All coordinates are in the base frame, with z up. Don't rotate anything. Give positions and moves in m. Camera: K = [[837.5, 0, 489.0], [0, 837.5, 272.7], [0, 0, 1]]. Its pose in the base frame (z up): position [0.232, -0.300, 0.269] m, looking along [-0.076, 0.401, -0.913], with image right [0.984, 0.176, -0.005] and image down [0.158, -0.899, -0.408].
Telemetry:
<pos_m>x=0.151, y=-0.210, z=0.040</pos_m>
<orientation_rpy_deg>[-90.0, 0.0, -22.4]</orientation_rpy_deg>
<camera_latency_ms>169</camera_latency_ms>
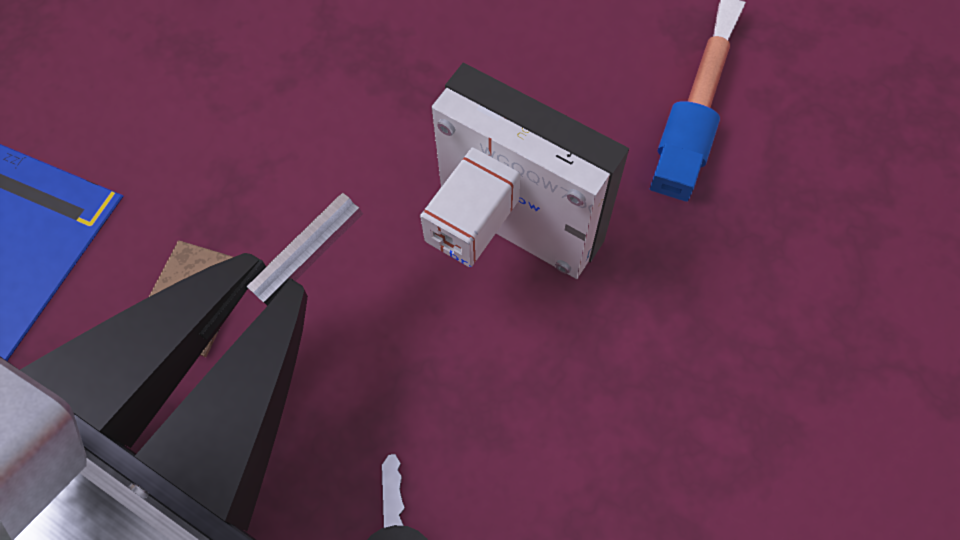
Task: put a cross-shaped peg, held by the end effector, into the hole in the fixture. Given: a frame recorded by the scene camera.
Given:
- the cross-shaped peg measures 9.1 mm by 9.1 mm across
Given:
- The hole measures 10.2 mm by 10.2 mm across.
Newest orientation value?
[-90.0, 0.0, -22.4]

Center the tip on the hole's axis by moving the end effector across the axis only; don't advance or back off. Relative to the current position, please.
x=0.029, y=-0.012, z=-0.001
